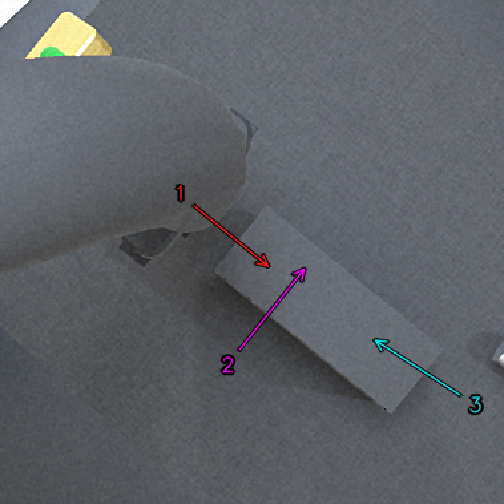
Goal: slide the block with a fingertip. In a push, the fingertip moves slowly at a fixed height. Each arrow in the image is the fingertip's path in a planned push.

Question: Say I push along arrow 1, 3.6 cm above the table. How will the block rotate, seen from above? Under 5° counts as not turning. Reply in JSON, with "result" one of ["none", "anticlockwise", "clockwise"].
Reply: {"result": "none"}
